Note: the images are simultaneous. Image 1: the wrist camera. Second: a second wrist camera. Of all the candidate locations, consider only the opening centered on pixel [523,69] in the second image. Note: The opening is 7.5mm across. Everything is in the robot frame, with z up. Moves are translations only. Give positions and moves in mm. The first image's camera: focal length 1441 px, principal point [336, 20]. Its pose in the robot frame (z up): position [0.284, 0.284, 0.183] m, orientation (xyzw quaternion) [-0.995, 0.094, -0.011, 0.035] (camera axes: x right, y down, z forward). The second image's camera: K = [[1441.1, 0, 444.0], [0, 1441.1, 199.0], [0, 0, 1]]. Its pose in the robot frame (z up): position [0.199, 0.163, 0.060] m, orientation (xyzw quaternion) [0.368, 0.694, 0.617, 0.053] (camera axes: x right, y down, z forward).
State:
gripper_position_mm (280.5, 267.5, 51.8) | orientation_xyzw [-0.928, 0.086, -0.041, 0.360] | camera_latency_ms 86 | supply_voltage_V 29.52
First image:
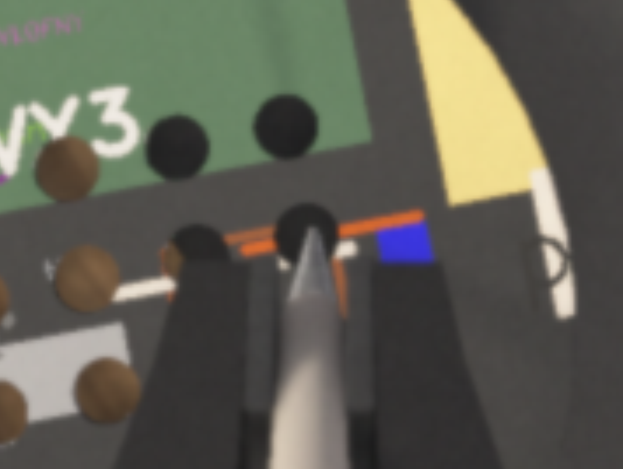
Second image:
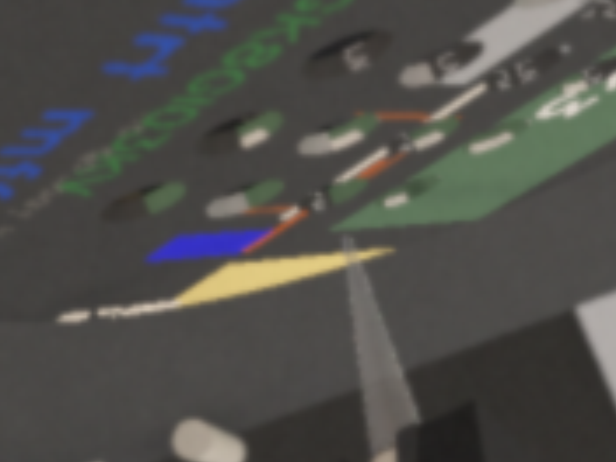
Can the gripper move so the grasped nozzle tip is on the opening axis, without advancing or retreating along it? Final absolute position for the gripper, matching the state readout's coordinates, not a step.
(254.8, 266.8, 51.8)
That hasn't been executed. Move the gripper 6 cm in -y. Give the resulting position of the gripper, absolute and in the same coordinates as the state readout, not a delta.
(280.5, 207.5, 51.8)
